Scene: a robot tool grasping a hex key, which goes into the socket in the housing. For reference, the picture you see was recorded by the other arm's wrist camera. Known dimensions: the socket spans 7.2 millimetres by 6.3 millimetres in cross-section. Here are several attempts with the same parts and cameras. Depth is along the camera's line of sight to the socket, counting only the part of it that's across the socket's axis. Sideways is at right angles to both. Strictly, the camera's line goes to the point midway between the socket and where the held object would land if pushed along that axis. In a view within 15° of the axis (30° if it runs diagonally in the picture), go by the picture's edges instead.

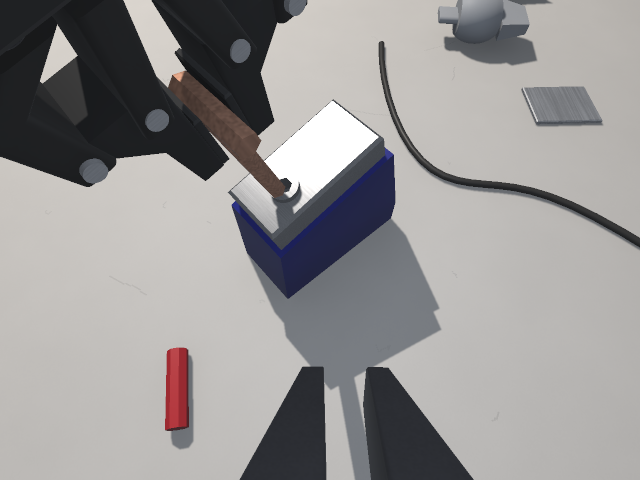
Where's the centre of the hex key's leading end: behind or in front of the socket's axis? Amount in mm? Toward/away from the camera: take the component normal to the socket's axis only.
1.8 mm in front
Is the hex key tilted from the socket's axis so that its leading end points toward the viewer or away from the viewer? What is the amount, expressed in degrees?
4° away
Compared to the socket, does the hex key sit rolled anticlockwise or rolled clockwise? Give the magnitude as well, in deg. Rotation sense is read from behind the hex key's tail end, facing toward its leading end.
1° anticlockwise
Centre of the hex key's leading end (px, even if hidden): (277, 190)

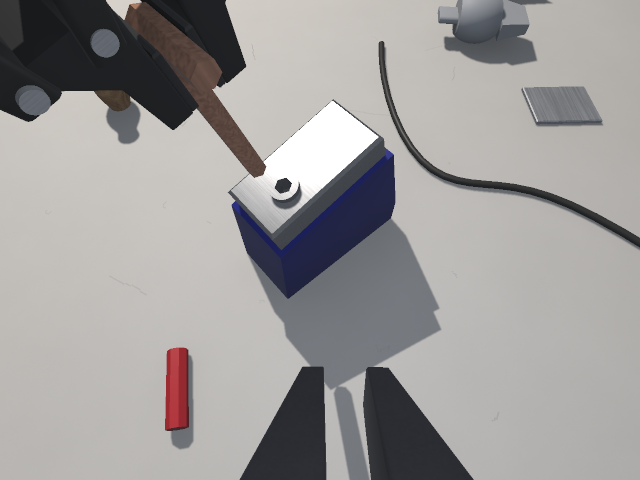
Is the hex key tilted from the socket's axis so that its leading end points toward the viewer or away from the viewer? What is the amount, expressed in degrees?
0°
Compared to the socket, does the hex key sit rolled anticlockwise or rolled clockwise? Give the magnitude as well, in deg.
1° anticlockwise
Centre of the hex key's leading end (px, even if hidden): (257, 170)

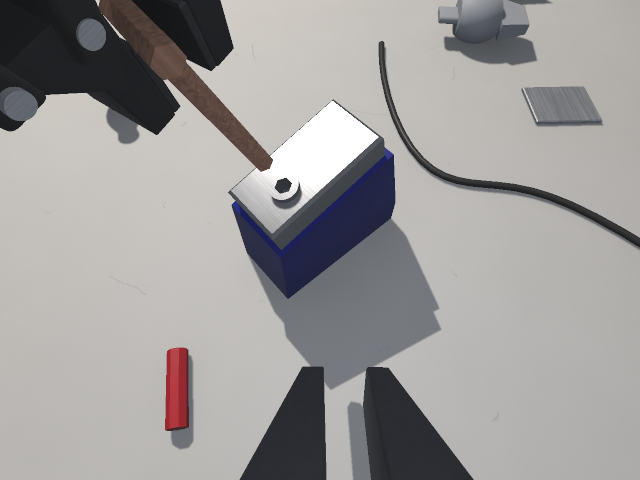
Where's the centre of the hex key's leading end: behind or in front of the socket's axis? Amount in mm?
1.1 mm in front
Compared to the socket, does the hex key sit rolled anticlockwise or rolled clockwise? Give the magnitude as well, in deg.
2° clockwise
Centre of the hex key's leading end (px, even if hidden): (264, 163)

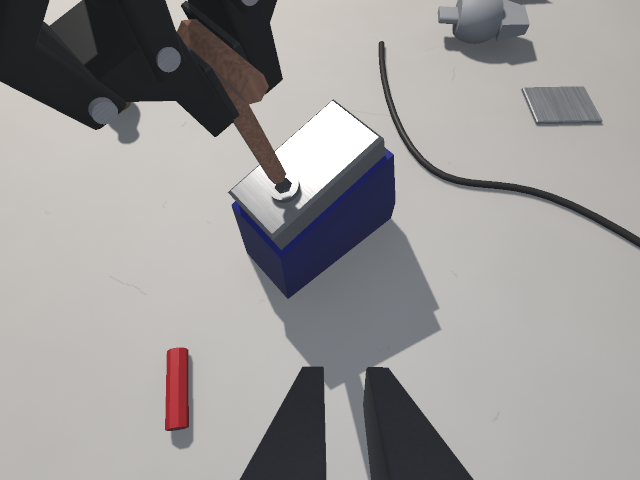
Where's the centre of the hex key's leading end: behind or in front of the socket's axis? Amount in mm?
0.0 mm
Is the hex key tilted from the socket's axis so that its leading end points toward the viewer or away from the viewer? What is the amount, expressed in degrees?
0°
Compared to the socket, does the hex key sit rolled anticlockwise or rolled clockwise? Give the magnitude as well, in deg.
0°
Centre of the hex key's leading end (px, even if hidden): (277, 176)

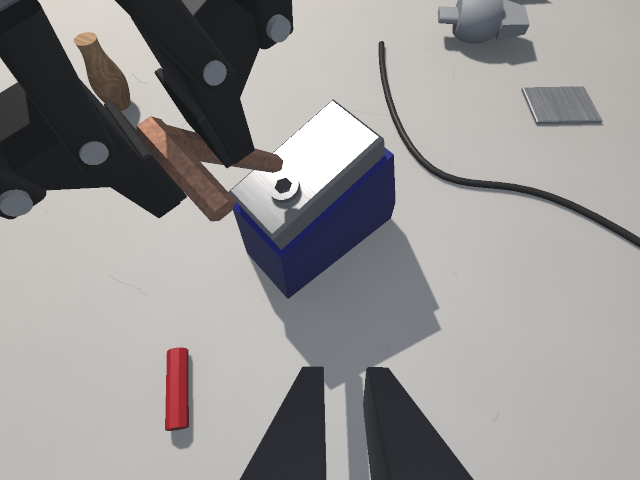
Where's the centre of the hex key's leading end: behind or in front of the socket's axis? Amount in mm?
3.2 mm behind
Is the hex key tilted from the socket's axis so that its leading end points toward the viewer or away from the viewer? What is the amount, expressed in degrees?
19° away
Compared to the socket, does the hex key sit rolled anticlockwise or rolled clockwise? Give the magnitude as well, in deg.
3° clockwise
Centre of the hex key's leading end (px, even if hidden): (275, 163)

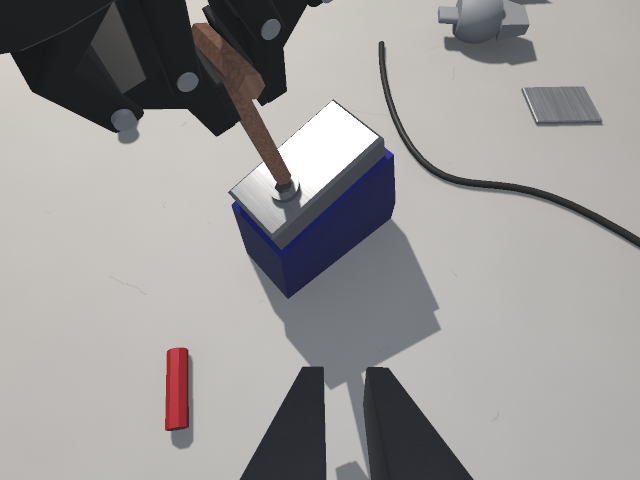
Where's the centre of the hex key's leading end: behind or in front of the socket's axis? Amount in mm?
2.2 mm behind
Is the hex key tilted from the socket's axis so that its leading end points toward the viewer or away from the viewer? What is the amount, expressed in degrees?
4° toward
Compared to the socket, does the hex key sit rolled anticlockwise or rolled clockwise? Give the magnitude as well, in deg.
5° clockwise
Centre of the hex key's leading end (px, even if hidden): (283, 178)

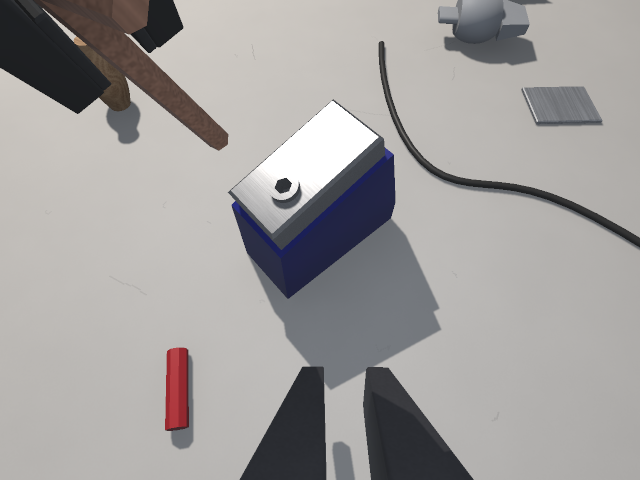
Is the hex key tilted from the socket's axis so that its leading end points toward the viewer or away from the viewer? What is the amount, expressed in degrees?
6° away
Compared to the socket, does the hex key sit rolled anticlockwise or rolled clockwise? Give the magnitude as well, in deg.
17° anticlockwise
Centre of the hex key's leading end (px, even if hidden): (219, 141)

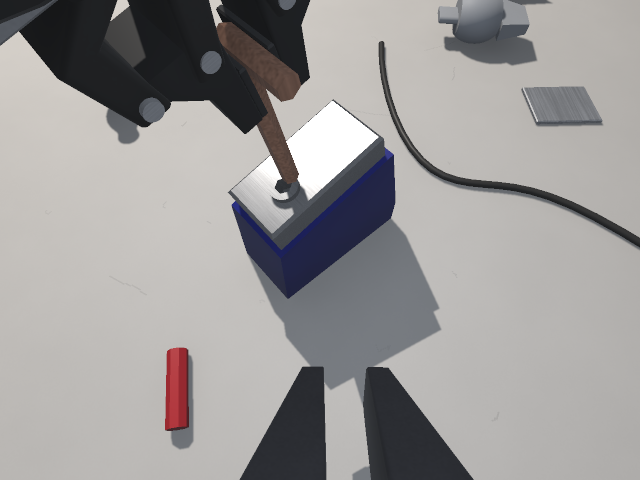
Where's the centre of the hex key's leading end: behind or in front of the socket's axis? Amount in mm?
1.0 mm behind
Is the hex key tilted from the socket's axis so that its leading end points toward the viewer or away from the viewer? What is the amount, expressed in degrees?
1° toward
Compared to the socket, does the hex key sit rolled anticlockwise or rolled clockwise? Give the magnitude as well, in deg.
0°
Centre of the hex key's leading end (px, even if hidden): (290, 176)
